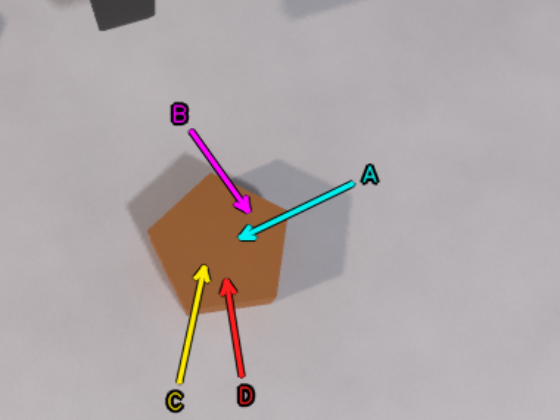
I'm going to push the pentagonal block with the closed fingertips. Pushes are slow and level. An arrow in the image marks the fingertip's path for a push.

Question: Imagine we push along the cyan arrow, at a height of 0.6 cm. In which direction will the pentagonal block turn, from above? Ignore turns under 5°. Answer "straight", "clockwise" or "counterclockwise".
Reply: straight
